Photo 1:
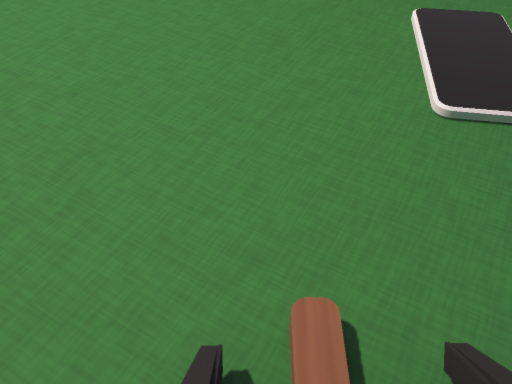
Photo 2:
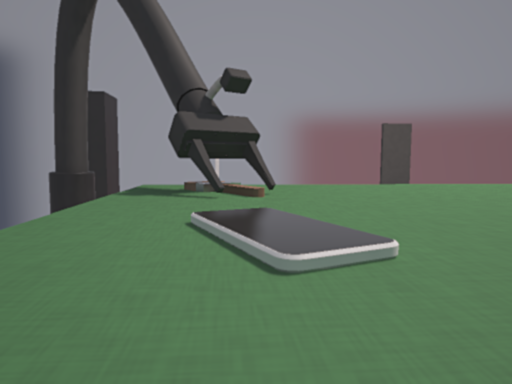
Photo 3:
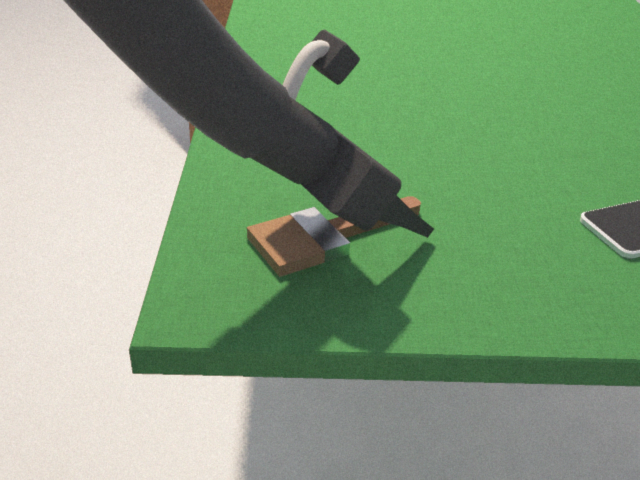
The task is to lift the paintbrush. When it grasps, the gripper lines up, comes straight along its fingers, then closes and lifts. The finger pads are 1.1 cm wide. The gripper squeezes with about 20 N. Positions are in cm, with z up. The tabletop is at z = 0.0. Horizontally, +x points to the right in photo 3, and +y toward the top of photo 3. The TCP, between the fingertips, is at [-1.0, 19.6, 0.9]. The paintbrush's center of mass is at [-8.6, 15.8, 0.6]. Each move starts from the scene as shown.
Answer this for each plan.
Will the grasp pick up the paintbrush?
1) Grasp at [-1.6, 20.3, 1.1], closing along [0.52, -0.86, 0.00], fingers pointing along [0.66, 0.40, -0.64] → Yes.
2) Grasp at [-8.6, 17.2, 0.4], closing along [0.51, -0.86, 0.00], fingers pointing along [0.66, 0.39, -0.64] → No.
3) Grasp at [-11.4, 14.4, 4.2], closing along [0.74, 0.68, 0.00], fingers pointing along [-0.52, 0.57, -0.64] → No.
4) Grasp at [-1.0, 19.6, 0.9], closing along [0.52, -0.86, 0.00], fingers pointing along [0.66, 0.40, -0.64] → Yes.
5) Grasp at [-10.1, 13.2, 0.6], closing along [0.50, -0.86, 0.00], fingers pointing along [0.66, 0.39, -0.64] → No.
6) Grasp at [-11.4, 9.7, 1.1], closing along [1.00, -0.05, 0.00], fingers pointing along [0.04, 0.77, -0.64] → No.
